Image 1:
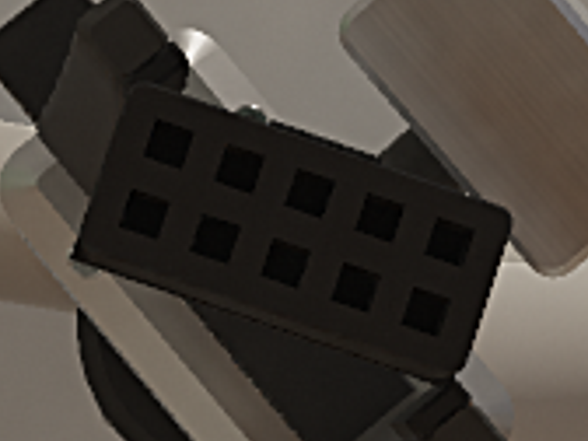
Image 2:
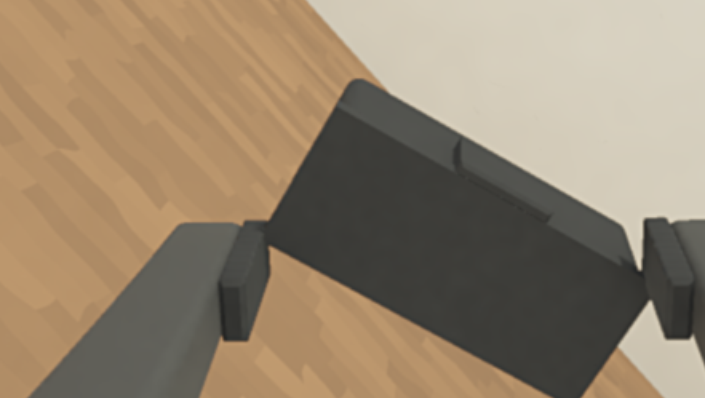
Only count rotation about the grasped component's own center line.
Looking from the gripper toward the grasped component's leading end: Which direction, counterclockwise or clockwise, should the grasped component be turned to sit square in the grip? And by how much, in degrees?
counterclockwise, 31°
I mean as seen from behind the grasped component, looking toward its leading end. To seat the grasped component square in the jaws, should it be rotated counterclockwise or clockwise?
counterclockwise
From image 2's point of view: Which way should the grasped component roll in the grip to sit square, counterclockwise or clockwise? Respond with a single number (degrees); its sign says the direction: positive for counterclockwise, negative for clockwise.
31
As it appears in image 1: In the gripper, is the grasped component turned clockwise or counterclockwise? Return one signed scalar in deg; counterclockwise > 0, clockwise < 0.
31
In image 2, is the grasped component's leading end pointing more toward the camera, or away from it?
away
